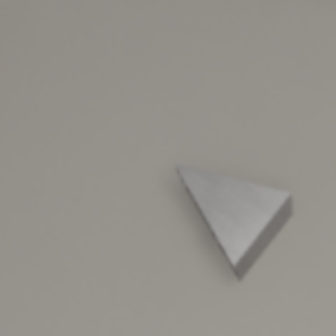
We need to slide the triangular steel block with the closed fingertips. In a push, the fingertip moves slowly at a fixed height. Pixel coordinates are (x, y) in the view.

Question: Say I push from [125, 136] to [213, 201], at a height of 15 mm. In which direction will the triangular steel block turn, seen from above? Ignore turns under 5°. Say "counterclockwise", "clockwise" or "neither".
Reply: neither
